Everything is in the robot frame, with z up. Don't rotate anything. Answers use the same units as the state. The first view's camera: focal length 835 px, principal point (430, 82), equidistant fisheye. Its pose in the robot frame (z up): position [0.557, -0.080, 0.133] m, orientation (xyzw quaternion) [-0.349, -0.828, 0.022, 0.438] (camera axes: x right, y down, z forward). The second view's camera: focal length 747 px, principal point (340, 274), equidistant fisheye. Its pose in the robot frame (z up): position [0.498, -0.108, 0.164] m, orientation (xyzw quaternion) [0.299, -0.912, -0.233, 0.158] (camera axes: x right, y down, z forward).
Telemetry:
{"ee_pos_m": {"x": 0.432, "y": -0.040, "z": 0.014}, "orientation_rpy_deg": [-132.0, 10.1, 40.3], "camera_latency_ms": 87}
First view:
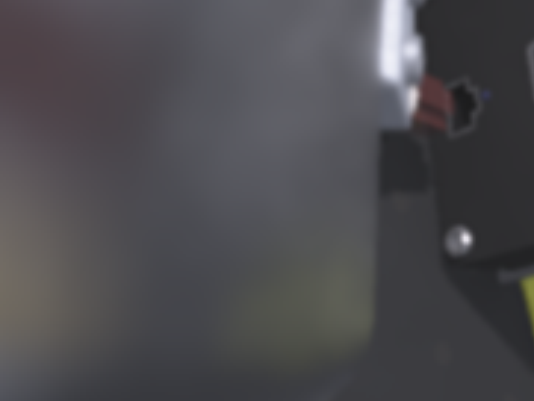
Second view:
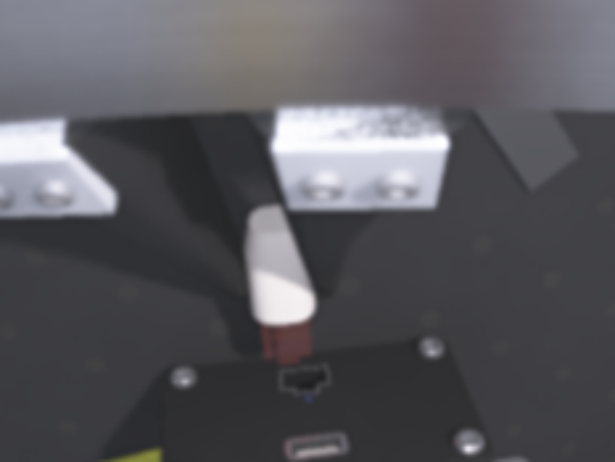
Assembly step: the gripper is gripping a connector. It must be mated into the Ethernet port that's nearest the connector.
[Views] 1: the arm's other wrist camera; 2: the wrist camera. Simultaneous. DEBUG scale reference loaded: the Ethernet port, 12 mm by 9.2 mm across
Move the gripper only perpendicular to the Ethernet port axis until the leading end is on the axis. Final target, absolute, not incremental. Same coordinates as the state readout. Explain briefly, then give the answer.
Now at {"x": 0.432, "y": -0.040, "z": 0.014}
Move by {"x": -0.003, "y": -0.002, "z": -0.002}
x: 0.432 - 0.003 = 0.429
y: -0.040 - 0.002 = -0.042
z: 0.014 - 0.002 = 0.012
Final answer: {"x": 0.429, "y": -0.042, "z": 0.012}

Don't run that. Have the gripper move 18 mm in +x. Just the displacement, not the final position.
{"x": 0.018, "y": 0.000, "z": 0.000}
